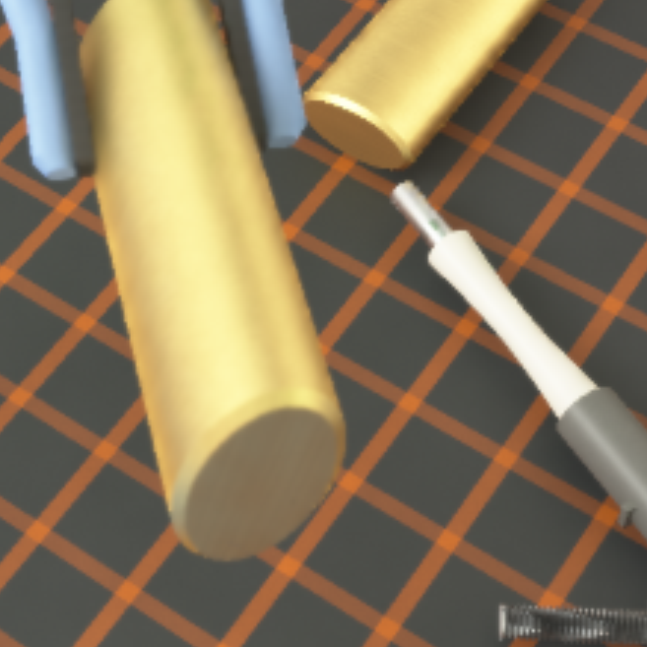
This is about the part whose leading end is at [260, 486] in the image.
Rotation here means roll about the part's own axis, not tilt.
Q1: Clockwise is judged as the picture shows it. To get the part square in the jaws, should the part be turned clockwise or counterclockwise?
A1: counterclockwise
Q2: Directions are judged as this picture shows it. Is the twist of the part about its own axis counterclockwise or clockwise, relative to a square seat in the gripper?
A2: clockwise
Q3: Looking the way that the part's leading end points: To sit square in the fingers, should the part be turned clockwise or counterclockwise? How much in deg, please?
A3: clockwise, 19.6°
